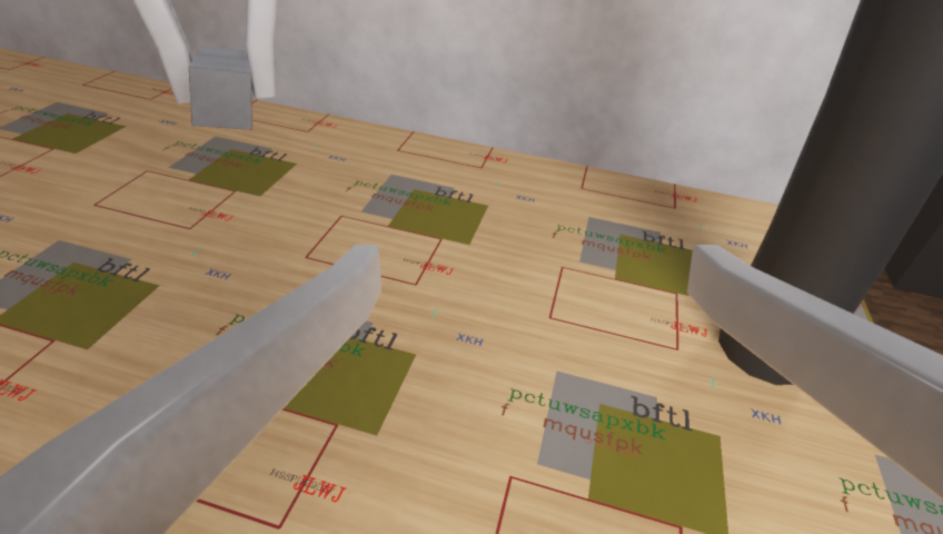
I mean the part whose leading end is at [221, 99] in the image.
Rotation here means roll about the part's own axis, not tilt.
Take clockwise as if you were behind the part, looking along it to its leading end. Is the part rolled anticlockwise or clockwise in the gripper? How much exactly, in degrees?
Anticlockwise, 9°

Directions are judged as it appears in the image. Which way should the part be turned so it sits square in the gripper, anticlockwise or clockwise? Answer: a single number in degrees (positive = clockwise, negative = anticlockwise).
-9

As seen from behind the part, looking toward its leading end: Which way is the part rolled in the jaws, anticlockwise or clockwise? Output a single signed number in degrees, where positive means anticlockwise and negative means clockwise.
9

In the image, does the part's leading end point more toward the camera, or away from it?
Toward

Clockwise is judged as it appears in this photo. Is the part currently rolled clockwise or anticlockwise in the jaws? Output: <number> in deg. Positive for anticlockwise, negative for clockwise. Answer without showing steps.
-9
